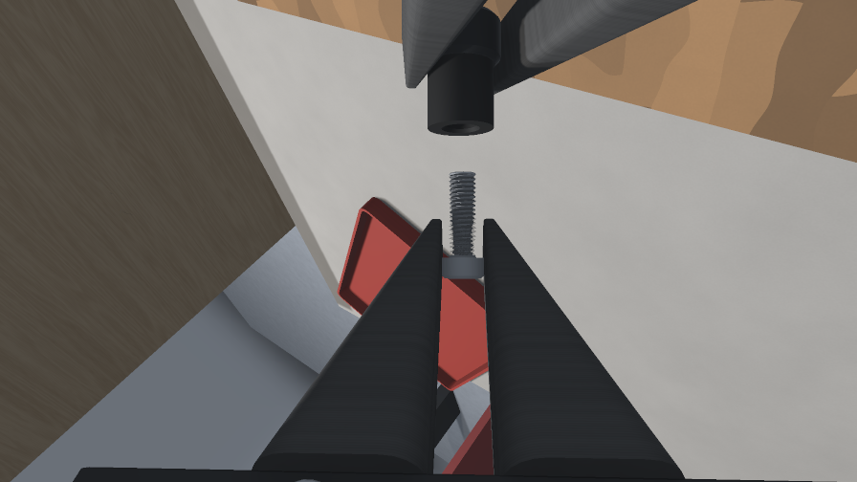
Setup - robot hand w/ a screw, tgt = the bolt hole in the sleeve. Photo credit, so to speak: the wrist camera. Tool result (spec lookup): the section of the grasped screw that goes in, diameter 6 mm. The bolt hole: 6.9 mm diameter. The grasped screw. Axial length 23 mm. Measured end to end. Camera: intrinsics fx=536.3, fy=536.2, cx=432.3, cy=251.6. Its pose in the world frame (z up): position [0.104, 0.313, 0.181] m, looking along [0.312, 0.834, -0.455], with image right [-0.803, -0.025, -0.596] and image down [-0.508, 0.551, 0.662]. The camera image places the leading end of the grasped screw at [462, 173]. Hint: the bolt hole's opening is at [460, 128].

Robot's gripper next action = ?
It's lined up and straight, so slide it straight in.
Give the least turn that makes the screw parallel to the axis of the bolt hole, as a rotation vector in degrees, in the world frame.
[0, 0, 0]
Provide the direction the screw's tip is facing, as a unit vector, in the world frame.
[0.51, -0.54, -0.66]
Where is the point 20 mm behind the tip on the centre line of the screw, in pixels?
[462, 264]
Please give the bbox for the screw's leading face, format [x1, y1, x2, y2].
[449, 171, 475, 175]
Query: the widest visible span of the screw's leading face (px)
27 px
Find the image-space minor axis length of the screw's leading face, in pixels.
4 px
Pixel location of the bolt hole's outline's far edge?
[460, 132]
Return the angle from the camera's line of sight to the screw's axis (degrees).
81°
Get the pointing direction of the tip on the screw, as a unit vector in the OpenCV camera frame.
[0.00, -1.00, 0.01]
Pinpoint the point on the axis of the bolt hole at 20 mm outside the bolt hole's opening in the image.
[461, 219]
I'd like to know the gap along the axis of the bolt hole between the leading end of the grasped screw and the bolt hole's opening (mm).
9.8 mm
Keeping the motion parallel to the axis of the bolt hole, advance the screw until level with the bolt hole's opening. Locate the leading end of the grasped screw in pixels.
[462, 128]
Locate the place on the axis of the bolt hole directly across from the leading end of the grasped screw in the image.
[460, 173]
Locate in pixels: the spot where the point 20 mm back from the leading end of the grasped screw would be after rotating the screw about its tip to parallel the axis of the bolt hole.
[462, 264]
